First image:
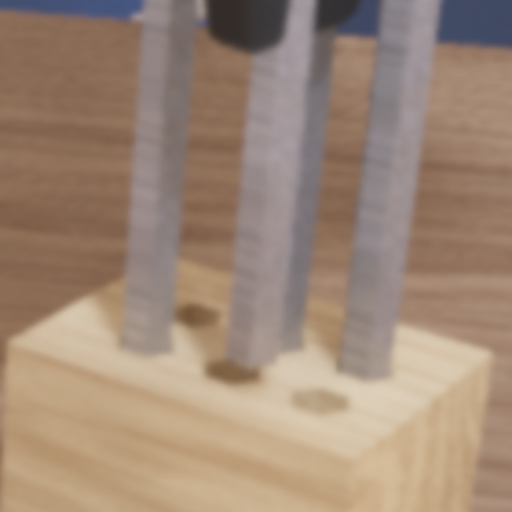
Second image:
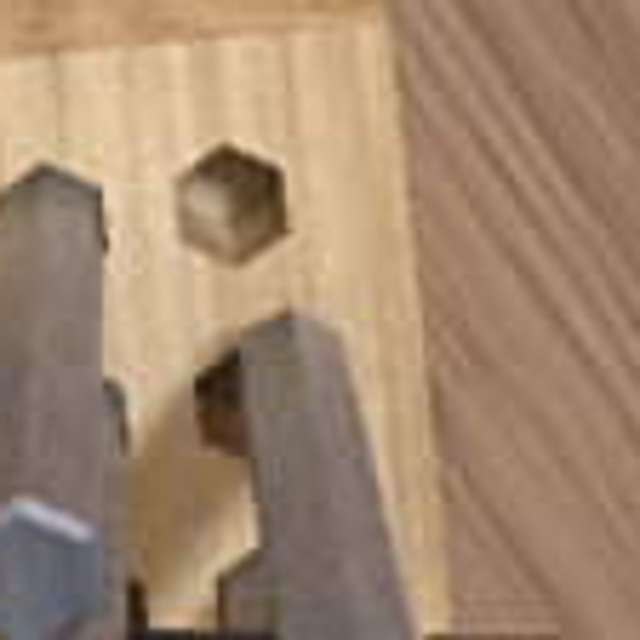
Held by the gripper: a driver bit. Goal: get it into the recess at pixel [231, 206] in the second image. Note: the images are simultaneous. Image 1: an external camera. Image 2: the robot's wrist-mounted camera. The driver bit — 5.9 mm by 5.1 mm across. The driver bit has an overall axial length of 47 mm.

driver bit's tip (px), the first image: (252, 357)
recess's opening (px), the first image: (319, 401)
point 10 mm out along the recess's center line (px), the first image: (330, 308)
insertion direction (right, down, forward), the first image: [-0.02, 0.88, 0.48]
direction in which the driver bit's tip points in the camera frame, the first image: [-0.02, 0.88, 0.48]
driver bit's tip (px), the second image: (289, 361)
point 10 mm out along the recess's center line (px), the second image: (241, 272)
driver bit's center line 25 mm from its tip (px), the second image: (332, 588)
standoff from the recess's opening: 3 mm
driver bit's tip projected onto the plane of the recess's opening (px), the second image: (285, 337)
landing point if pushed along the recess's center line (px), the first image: (249, 388)

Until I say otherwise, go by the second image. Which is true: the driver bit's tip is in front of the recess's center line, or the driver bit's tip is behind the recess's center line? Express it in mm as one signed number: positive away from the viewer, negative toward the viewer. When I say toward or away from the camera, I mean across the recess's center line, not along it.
7

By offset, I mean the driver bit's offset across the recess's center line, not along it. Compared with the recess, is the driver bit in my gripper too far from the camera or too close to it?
It's too far from the camera.

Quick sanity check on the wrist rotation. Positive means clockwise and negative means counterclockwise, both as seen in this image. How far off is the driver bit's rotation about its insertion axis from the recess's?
7°

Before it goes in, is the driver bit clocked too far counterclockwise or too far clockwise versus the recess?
clockwise

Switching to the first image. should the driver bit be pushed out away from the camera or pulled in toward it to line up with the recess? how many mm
pulled in toward the camera, 1 mm

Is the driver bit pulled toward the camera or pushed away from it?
pushed
